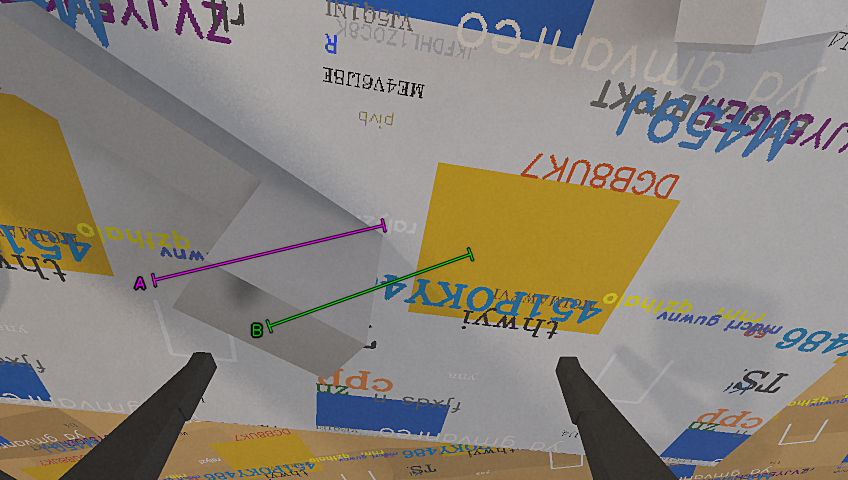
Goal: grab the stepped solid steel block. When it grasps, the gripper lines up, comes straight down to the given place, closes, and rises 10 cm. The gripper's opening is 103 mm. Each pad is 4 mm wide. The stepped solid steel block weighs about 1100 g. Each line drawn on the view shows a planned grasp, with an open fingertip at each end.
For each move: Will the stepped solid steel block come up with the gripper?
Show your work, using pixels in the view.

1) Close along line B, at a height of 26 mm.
Open fingertips: (269, 326) and (470, 254)
Way in: clear.
The fingers overlap it by 41 mm from their tips.
They meet a corner or a slope.
That's too steep for friction to hold.
Answer: No
